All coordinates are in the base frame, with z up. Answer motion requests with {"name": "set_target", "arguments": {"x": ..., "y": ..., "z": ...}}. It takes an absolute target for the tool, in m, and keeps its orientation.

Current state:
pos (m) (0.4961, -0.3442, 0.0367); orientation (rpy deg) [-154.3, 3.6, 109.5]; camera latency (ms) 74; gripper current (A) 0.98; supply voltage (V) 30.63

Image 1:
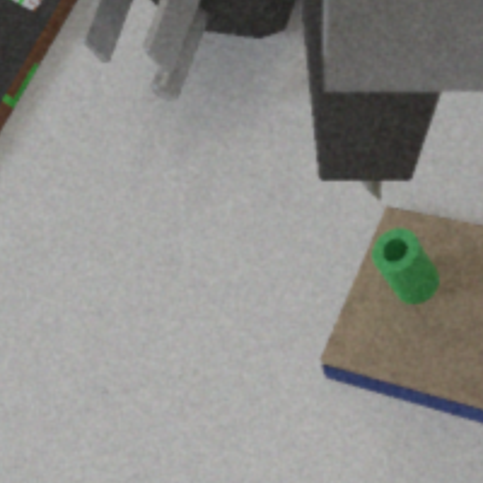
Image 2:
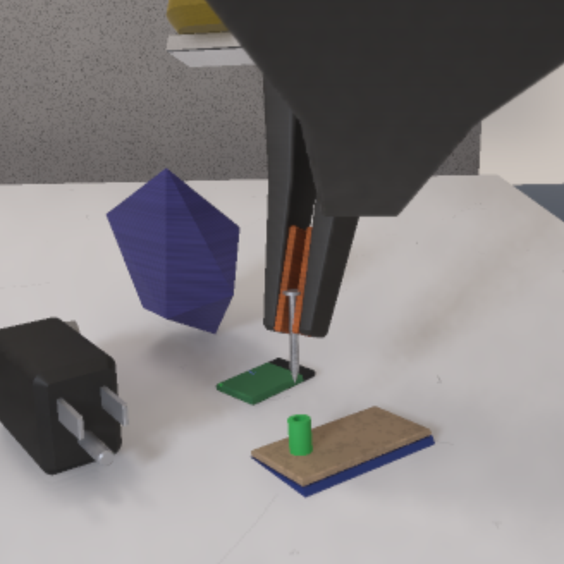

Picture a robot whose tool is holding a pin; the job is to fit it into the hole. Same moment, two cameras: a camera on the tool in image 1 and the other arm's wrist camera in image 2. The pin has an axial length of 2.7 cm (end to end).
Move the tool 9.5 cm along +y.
{"name": "set_target", "arguments": {"x": 0.4961, "y": -0.2492, "z": 0.0367}}

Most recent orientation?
[-154.3, 3.6, 109.5]
